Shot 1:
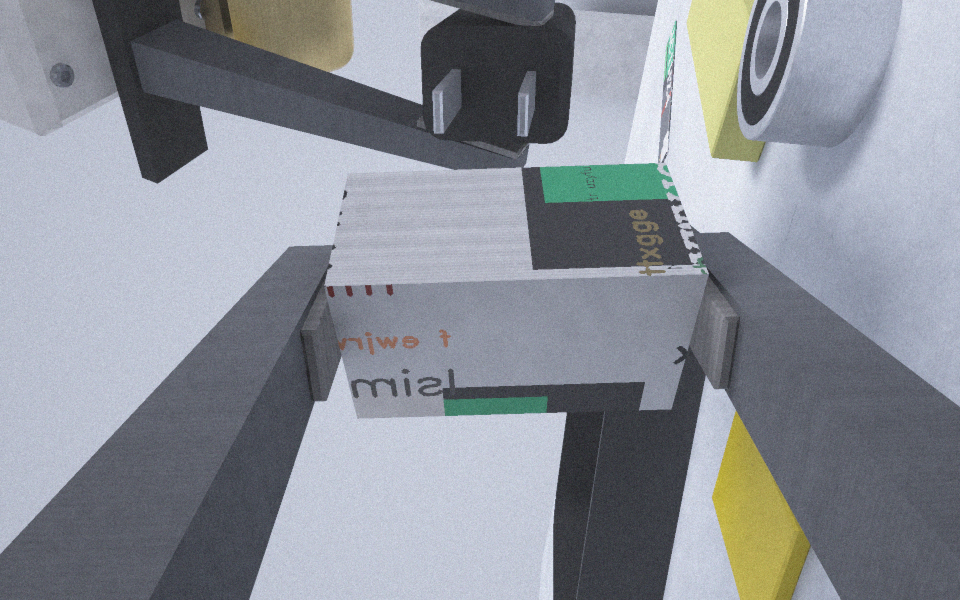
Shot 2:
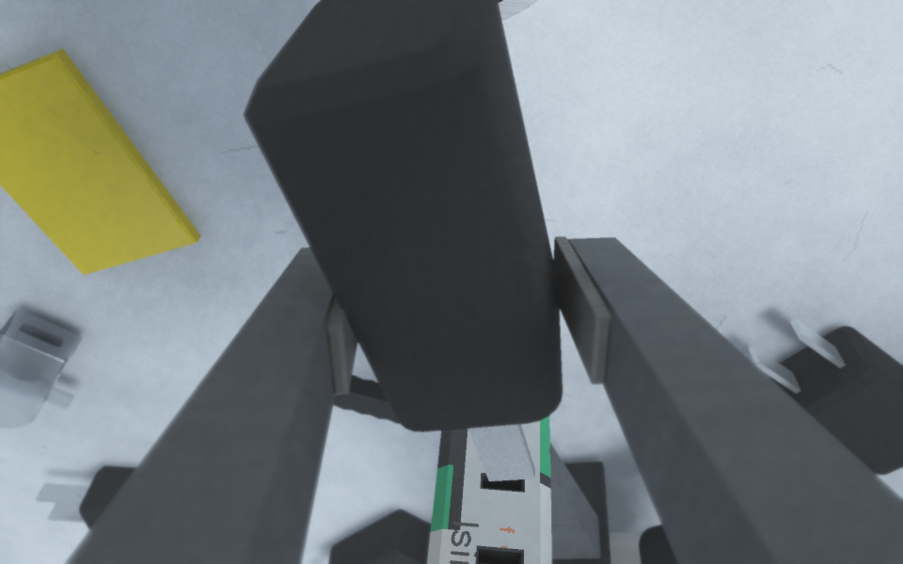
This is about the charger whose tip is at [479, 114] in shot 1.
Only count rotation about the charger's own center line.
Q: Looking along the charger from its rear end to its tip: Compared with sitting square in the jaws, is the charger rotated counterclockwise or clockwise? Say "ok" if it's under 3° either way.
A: clockwise
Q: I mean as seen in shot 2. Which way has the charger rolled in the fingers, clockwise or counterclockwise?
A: clockwise
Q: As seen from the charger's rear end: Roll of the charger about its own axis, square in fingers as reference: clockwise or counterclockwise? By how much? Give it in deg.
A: clockwise, 8°
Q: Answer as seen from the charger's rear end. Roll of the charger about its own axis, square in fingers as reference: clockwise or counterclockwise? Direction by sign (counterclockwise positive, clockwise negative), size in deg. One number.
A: -8
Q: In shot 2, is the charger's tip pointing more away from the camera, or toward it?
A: away
